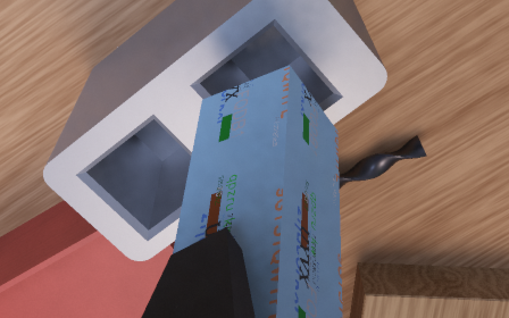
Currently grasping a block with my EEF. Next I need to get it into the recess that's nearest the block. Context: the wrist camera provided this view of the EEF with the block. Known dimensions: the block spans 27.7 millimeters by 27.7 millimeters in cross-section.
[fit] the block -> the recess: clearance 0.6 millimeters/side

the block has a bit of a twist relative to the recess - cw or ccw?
cw
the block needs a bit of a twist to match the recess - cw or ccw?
ccw
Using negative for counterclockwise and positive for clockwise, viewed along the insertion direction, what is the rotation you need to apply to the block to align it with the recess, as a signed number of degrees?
-9°
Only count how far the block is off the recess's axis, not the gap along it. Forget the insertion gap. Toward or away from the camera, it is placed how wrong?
Too much toward the camera
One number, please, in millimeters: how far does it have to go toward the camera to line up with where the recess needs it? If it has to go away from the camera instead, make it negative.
-0.9 mm
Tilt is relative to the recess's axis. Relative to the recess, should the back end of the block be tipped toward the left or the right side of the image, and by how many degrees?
Toward the right side, 7 degrees
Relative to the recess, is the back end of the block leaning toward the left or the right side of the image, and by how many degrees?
Toward the left side, 7 degrees
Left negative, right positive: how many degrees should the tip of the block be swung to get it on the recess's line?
-7°
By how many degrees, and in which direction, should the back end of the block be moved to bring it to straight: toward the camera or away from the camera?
17°, toward the camera
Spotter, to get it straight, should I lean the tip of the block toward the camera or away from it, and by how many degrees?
Away from the camera, 17°
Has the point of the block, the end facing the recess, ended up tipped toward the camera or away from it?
Toward the camera
